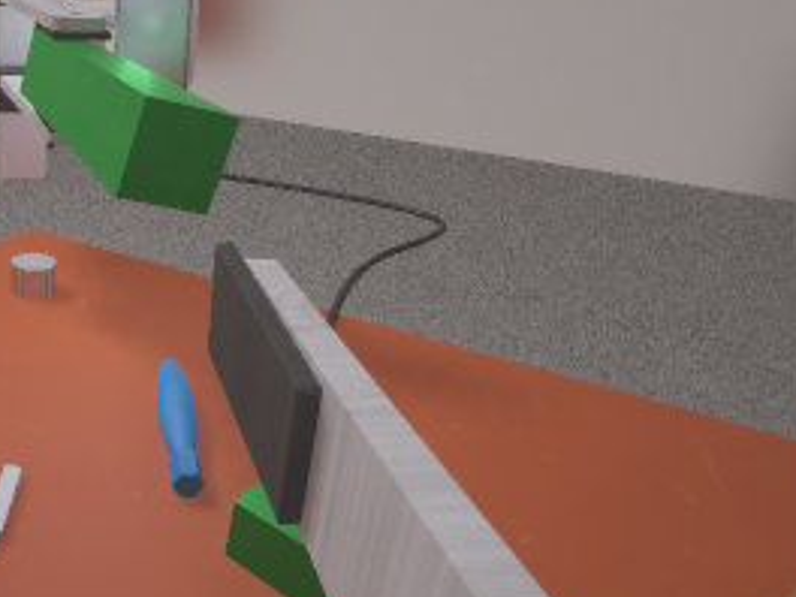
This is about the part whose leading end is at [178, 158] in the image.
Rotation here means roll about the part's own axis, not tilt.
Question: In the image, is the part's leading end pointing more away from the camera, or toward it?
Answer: Toward
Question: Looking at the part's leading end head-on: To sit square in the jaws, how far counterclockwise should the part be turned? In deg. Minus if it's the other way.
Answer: 13
